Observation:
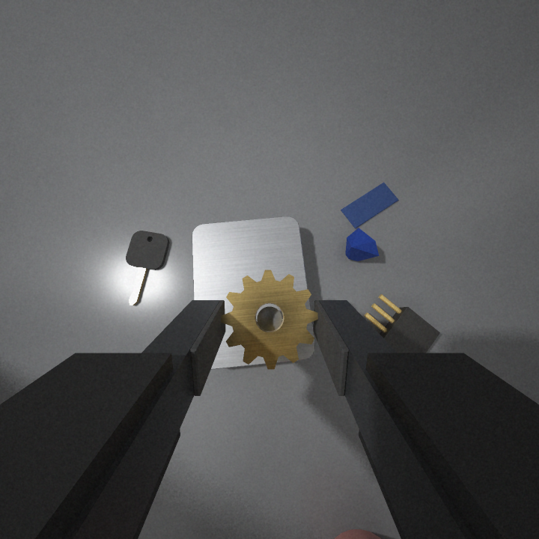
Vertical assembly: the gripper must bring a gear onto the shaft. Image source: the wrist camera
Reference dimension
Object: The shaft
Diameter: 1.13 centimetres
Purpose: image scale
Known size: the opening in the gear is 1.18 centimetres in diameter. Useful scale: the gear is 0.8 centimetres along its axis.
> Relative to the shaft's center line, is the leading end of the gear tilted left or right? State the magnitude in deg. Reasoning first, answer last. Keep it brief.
Leading end at [269, 317]
10 mm back along its center line: [269, 317]
If it were straight, that would be at [269, 317]
The difference has a component of 0.0 px left
At about 2.54 px/mm, that's 0.0 / 2.54 = 0.0 mm
Its tail end leans asin(0.0 / 10) = 0° that way
So: 0 degrees
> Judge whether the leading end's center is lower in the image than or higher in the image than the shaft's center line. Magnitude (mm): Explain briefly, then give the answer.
Leading end at [269, 317], shaft at [269, 319]
Gap along the axis ≈ 2.2 mm
Pushed straight on, it lands at [269, 317]
Its miss has a component of 2.1 px toward the top of the picture
Scale that way ≈ 2.28 px/mm
Offset = 2.1 / 2.28 = 0.9 mm
So: 0.9 mm higher
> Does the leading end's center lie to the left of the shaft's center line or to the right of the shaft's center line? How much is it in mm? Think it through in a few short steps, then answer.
Leading end at [269, 317], shaft at [269, 319]
Gap along the axis ≈ 2.2 mm
Pushed straight on, it lands at [269, 317]
Its miss has a component of 0.0 px left
Scale that way ≈ 2.23 px/mm
Offset = 0.0 / 2.23 = 0.0 mm
So: 0.0 mm
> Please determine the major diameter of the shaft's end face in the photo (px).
26
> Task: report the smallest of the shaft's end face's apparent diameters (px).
25
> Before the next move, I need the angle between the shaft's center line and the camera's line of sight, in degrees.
1
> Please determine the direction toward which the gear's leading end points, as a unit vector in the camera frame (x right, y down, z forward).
[0.00, 0.20, 0.98]
